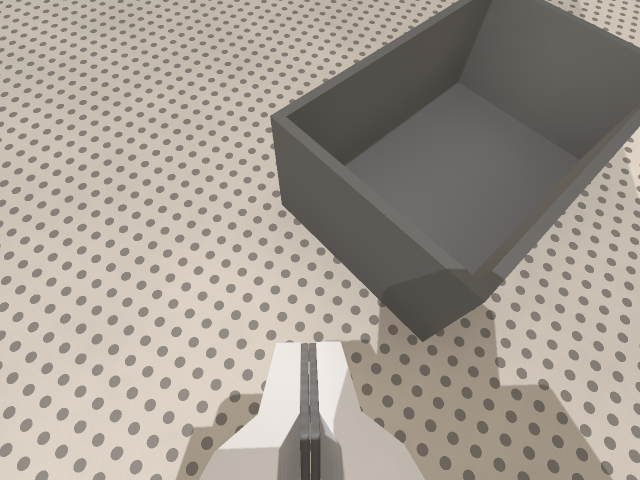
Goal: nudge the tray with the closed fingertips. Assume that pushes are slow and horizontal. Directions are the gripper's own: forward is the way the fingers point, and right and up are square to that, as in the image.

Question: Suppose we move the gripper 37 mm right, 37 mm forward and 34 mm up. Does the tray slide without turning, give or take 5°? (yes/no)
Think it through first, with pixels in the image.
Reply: The push goes from [309, 370] to [412, 216].
In the image, it goes mostly up.
The center of mass is at [457, 155]. Projected to the push's height, it's at [475, 122].
The push's line passes through the center of mass.
Pushing up, through the center of mass, slides it with almost no turn.
Answer: yes

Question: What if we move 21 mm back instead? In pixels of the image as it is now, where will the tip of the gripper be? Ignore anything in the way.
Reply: [310, 436]

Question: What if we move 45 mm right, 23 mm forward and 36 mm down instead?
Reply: [424, 398]

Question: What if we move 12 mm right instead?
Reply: [352, 369]
